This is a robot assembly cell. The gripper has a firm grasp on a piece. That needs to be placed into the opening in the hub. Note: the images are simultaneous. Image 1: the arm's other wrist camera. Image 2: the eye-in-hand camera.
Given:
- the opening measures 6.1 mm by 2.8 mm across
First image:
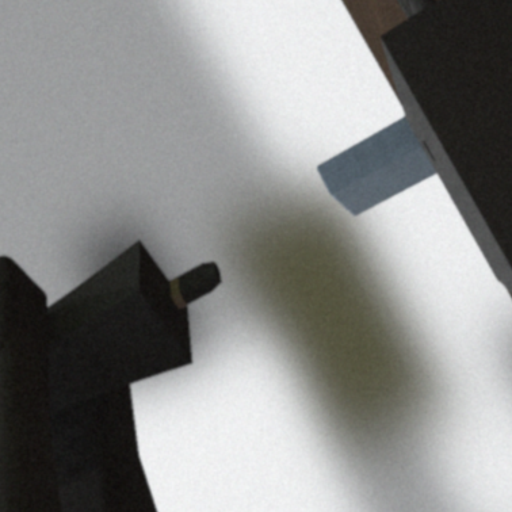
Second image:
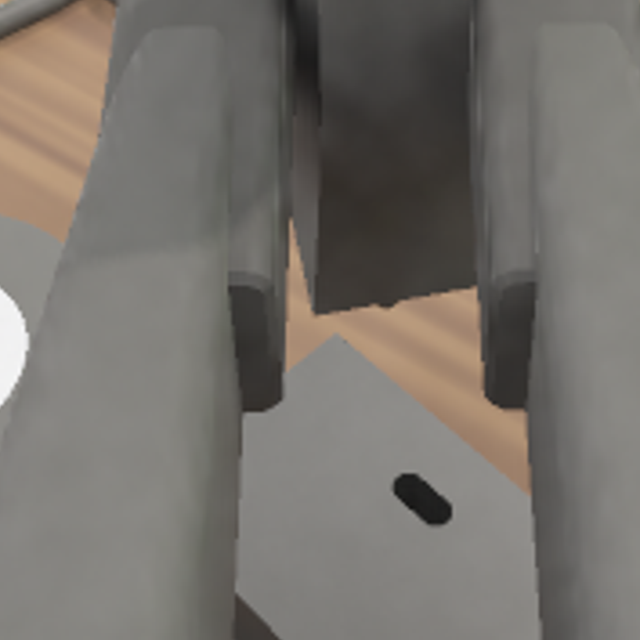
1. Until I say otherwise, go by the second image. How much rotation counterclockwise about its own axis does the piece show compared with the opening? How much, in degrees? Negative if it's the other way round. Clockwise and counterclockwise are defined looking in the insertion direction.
-32

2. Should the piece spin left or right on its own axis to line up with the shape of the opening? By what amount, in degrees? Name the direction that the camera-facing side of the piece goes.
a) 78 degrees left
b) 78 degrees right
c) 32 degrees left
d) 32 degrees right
d

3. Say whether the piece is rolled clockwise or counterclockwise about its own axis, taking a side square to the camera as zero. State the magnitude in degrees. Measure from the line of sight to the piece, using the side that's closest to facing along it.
counterclockwise, 12 degrees

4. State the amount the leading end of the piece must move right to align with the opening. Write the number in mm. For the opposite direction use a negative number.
2

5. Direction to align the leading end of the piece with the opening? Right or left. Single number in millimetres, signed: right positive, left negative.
2

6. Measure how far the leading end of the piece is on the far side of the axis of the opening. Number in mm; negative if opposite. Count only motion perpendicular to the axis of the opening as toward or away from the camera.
2

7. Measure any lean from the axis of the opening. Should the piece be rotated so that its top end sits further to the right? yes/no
no

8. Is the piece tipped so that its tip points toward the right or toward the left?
Its tip points toward the left.

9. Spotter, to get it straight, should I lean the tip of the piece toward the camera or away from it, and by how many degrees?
Toward the camera, 3°

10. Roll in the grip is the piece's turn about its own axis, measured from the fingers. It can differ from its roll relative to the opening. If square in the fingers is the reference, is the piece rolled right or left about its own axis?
right

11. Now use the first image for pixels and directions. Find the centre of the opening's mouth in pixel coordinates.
(429, 151)

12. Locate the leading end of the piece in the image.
(217, 271)

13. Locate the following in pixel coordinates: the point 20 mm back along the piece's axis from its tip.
(87, 341)

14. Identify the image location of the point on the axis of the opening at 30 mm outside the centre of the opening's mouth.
(186, 281)

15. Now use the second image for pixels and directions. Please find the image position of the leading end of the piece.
(382, 286)

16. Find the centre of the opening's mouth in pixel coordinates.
(422, 499)

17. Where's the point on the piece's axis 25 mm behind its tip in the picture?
(379, 57)

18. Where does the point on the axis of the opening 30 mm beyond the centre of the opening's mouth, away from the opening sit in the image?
(410, 273)

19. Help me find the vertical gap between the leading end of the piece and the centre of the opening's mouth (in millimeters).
27 mm

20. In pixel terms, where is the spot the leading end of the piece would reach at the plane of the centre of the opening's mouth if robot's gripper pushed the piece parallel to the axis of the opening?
(396, 483)

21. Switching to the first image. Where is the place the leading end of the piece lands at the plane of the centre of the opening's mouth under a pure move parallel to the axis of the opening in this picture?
(431, 157)

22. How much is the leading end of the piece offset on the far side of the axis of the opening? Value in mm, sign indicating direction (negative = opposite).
3

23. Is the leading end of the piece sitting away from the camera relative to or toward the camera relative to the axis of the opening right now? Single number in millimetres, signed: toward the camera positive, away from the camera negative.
-3
